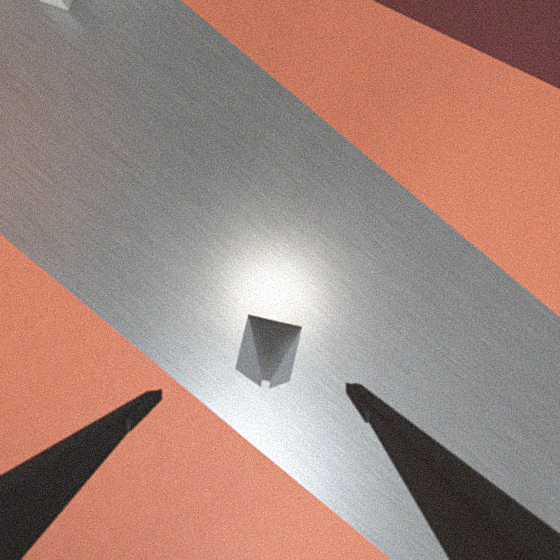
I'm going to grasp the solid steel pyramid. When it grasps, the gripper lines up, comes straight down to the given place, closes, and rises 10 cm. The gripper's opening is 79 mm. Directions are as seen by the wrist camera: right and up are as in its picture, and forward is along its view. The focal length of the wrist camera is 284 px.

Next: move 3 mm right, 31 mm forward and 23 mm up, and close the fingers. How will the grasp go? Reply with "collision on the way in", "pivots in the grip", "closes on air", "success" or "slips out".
closes on air
